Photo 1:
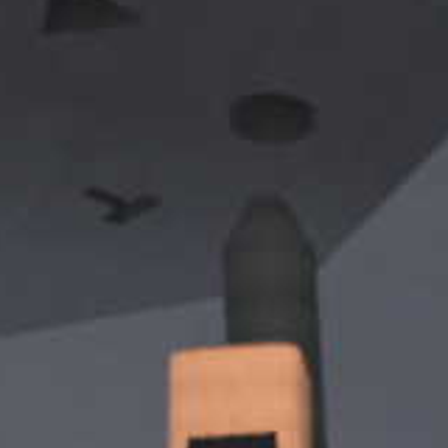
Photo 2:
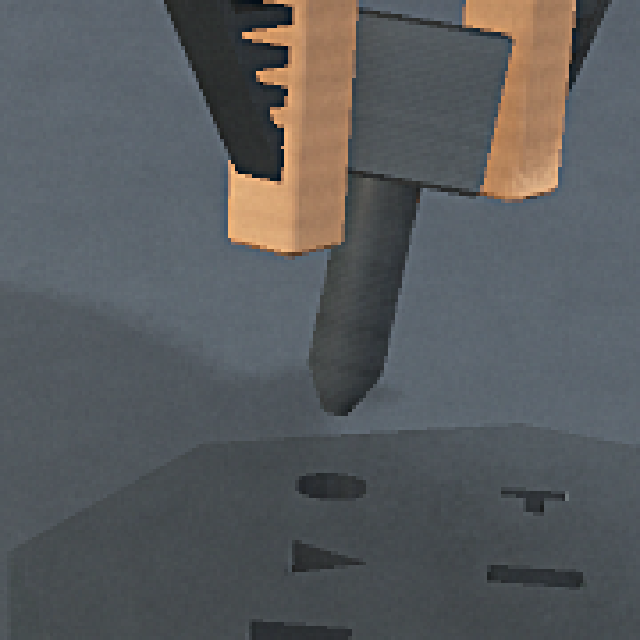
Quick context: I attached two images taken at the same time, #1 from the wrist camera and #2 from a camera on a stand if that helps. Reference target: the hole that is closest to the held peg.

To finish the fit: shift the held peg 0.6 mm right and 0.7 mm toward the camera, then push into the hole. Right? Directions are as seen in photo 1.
No. That move goes the wrong way. Tilt the held peg's tail end 2.4 degrees left and 13.1 degrees toward the camera, pivoting on its tip. Move the held peg 0.6 mm right and 0.7 mm away from the camera. Then guide it straight in.
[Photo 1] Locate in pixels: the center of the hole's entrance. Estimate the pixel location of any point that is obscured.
(272, 119)
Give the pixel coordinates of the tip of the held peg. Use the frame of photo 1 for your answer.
(265, 197)
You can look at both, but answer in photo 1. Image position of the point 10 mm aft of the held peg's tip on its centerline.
(272, 325)
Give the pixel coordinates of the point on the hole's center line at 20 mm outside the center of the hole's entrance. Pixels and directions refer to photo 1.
(276, 350)
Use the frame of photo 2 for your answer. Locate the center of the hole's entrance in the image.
(331, 486)
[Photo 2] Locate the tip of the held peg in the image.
(335, 413)
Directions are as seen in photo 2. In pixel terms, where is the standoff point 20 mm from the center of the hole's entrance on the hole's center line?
(344, 280)
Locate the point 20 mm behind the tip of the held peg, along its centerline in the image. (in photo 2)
(380, 197)
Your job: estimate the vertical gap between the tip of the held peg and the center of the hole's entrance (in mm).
7.5
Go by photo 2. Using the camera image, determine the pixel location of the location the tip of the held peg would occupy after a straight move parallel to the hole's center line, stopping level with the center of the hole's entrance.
(330, 489)
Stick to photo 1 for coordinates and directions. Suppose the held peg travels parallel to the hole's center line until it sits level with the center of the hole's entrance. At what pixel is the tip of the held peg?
(264, 114)
